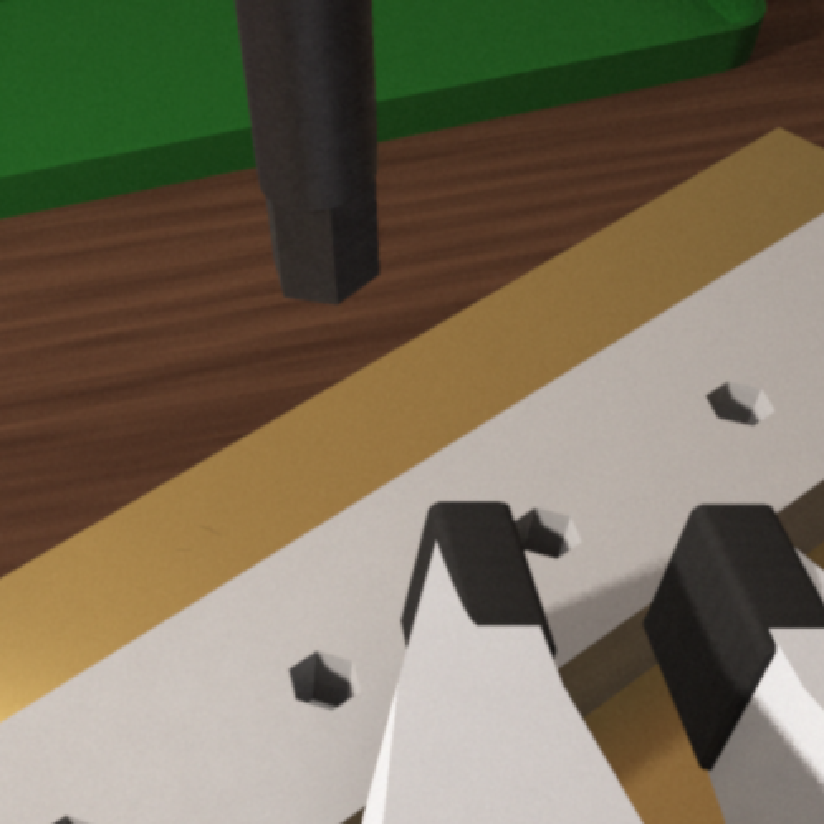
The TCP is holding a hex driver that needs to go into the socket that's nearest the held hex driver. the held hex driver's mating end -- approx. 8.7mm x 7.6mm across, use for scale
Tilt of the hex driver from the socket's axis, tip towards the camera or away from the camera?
Away

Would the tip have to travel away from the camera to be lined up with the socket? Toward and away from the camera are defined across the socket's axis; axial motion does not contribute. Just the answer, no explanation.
Yes

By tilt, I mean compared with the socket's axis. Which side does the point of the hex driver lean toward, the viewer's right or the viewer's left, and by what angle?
The viewer's right, 7°

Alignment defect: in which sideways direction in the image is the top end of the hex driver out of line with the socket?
Left
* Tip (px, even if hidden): (326, 272)
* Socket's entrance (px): (324, 680)
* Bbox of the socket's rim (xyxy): [289, 651, 359, 709]
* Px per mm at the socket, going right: 8.5

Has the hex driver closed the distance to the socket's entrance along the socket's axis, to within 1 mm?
No
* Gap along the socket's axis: 0.0639 m
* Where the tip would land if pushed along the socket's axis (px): (293, 721)
